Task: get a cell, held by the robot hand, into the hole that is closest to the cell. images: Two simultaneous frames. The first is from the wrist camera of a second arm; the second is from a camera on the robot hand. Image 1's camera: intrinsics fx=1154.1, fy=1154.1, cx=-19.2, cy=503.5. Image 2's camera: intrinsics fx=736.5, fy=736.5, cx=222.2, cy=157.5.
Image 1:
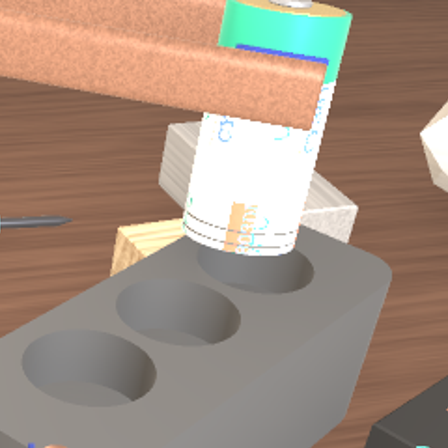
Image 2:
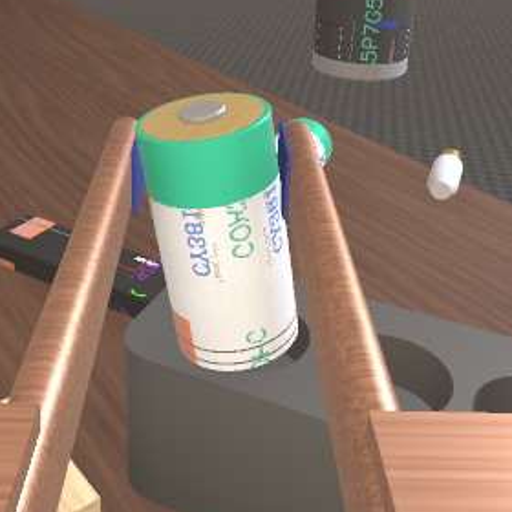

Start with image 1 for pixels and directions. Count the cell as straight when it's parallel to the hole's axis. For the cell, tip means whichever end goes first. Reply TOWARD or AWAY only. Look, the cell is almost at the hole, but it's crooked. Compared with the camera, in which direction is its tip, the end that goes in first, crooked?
TOWARD
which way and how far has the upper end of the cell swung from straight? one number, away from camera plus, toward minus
+10°
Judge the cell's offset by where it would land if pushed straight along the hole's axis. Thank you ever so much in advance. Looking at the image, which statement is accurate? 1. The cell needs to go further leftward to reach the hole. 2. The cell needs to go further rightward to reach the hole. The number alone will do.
2
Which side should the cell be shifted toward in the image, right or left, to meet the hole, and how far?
Right, 5.4 mm
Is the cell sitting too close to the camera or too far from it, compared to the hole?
Too far
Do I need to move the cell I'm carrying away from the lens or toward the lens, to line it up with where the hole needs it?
I need to move it toward the lens.
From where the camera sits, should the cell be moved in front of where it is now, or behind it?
in front
